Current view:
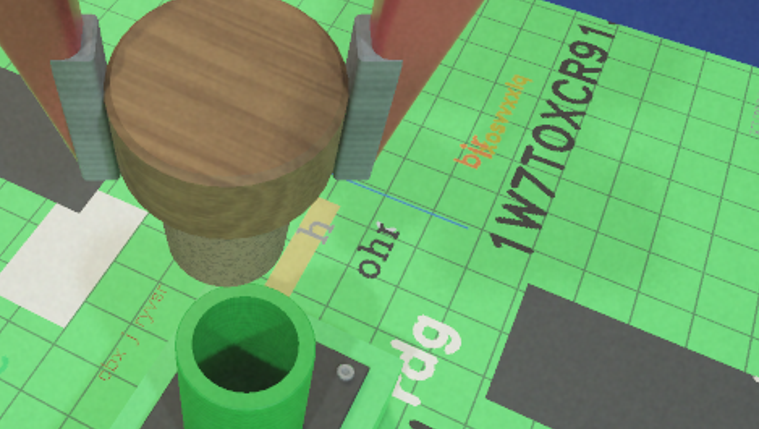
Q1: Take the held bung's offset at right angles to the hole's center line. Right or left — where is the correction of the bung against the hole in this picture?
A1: Right

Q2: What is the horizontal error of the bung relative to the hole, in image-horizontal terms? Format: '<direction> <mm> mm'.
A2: left 4.2 mm

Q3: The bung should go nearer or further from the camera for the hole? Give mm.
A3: Further, 0.8 mm.

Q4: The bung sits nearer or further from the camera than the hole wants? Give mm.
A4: Nearer, 0.8 mm.

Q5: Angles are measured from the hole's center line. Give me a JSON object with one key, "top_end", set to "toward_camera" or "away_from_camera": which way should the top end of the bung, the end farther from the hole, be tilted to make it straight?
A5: {"top_end": "away_from_camera"}

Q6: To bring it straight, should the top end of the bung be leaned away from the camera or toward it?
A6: Lean it 7 degrees away from the camera.

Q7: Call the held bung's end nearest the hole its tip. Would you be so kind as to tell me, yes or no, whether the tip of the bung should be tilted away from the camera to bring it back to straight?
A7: No
